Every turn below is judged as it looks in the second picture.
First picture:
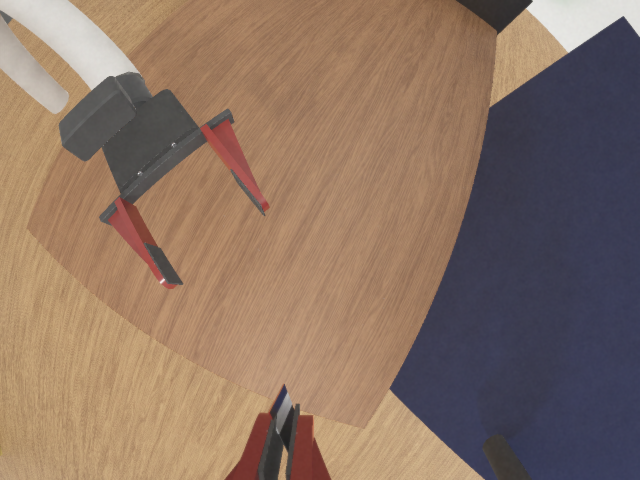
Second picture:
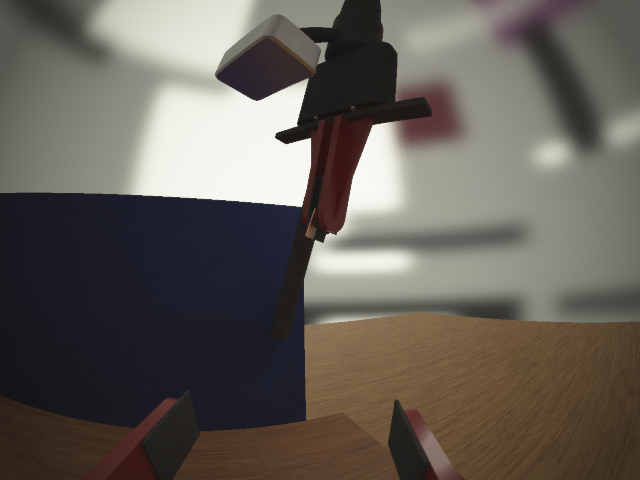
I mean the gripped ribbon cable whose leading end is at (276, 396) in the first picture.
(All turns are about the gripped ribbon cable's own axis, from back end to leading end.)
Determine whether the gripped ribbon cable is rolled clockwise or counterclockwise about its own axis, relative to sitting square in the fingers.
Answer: Clockwise
